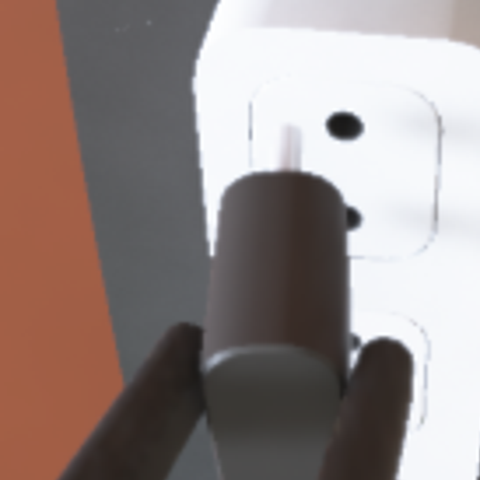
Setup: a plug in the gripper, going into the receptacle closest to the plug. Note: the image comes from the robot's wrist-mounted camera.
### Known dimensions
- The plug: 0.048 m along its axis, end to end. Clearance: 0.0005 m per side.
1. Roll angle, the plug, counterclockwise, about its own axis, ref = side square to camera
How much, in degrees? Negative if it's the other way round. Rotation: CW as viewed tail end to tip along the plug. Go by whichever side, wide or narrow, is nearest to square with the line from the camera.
6

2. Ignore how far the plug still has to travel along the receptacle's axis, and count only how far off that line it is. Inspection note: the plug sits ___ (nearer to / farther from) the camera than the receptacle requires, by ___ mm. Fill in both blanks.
Nearer to, 3.1 mm

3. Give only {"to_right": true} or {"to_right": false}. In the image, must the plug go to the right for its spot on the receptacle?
{"to_right": true}

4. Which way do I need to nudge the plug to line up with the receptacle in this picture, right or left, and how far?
Right, 7.6 mm

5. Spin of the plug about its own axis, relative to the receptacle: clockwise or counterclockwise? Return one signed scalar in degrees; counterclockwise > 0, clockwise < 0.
2

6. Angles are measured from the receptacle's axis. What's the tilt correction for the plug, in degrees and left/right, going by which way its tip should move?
7° right

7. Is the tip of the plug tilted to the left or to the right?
The tip is tilted to the left.

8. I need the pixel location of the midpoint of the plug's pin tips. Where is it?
(292,181)

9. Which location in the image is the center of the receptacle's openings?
(344,173)

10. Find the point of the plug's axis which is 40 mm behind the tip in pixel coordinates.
(280,389)

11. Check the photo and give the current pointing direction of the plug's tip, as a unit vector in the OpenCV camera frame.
[-0.06, -0.68, 0.73]

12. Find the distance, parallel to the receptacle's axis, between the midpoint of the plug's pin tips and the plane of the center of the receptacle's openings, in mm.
7.6 mm

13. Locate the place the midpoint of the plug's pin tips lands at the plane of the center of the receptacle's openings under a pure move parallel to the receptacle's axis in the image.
(300,149)
